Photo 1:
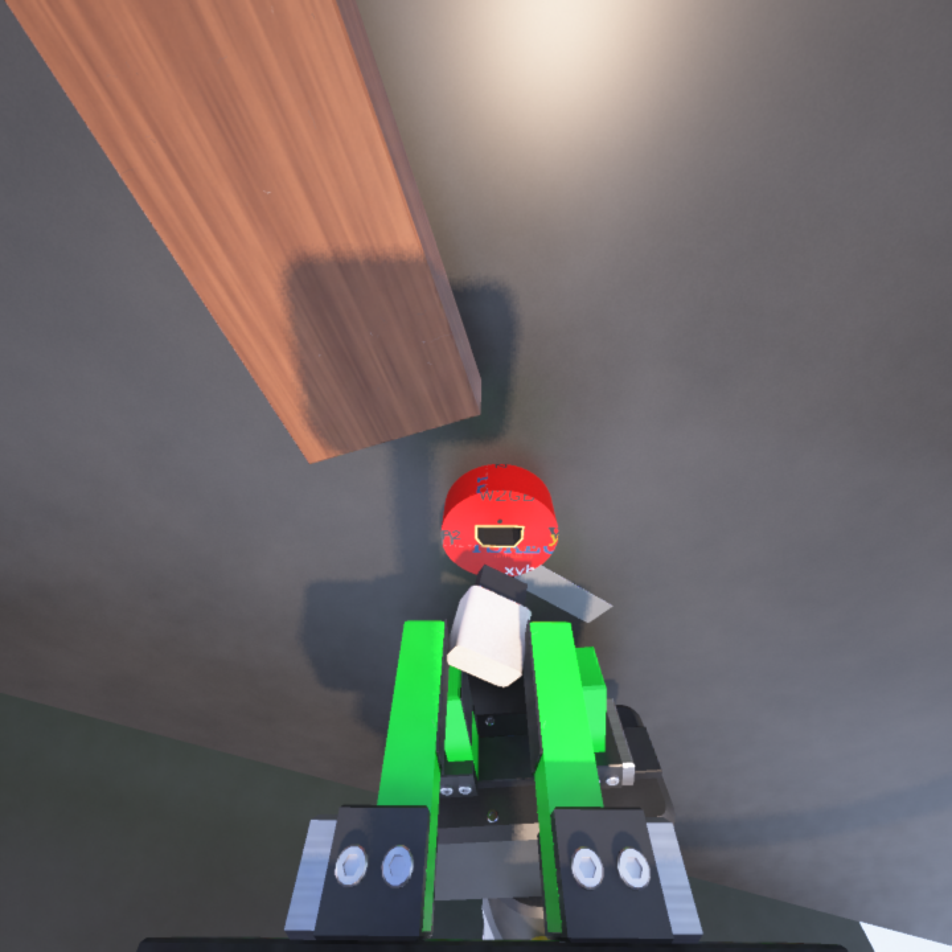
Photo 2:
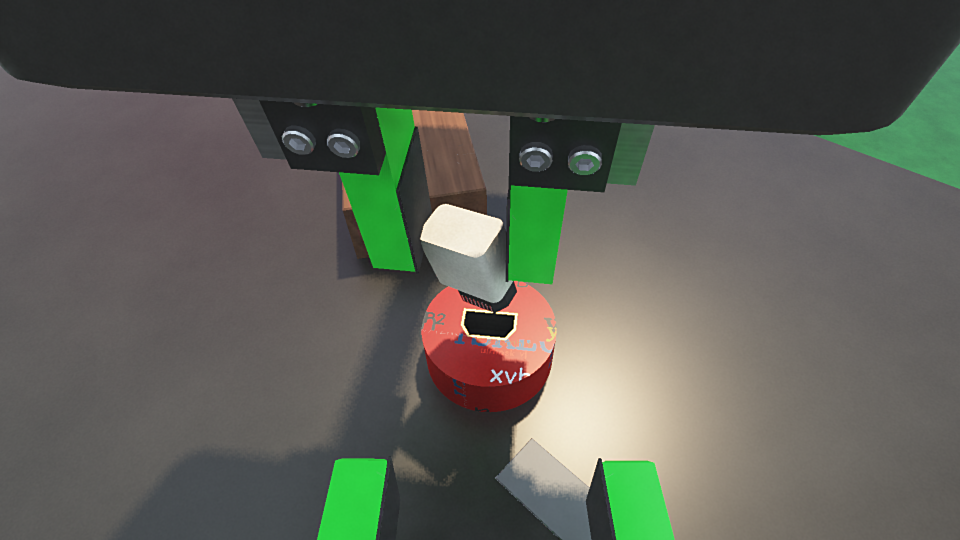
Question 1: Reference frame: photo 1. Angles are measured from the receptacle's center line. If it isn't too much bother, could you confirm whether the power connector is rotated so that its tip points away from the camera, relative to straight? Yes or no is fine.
No
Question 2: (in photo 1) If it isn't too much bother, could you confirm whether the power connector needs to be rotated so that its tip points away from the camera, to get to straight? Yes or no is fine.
Yes
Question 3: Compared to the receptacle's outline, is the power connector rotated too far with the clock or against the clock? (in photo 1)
with
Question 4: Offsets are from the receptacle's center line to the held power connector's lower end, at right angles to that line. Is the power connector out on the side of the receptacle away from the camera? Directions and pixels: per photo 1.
Yes
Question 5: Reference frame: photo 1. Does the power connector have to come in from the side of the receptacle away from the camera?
Yes
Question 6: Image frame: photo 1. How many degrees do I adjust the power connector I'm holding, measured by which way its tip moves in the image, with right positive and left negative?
-12°
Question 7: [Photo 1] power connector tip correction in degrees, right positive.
-12
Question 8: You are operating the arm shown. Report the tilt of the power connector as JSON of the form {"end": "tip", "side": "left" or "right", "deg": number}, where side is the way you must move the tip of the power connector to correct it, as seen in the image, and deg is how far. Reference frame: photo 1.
{"end": "tip", "side": "left", "deg": 12}
